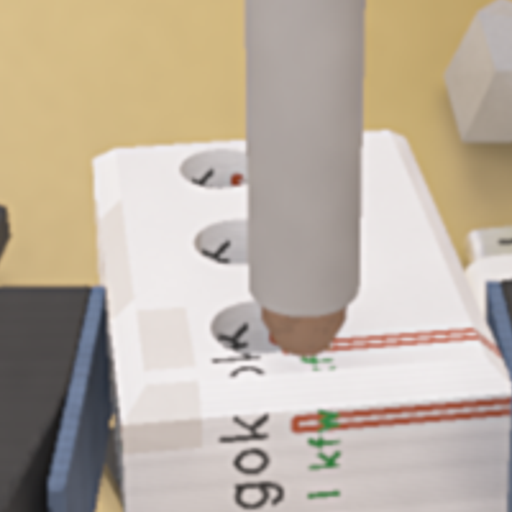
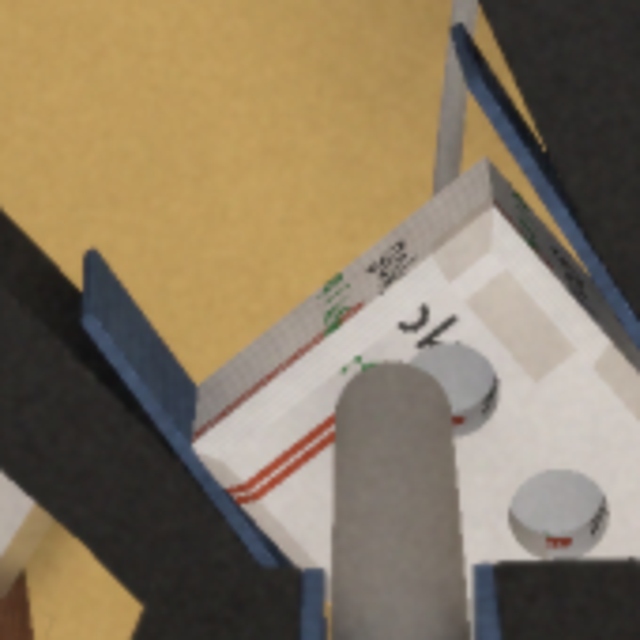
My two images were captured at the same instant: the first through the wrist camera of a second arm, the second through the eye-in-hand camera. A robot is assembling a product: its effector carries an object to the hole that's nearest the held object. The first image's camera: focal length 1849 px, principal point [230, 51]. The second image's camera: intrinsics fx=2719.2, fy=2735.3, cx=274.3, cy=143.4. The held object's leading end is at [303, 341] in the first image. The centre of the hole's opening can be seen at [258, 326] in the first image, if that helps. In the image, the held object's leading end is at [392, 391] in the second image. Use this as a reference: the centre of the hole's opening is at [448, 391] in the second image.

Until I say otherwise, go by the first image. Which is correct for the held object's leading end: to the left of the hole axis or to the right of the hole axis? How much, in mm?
3.8 mm right

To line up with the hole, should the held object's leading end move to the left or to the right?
left

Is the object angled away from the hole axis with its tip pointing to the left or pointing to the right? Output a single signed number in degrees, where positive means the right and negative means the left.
0

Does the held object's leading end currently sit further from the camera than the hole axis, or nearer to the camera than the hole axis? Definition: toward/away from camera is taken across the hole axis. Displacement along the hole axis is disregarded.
nearer

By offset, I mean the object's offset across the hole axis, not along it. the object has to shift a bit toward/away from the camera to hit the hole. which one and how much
away, 2.4 mm
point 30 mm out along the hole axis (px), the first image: [255, 1]
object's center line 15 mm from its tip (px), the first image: [304, 184]
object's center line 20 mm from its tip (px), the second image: [395, 492]
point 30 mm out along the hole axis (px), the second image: [462, 551]
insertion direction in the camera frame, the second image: [0.03, -0.28, 0.96]
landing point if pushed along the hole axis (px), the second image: [392, 390]
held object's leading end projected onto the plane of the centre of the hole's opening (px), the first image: [303, 343]
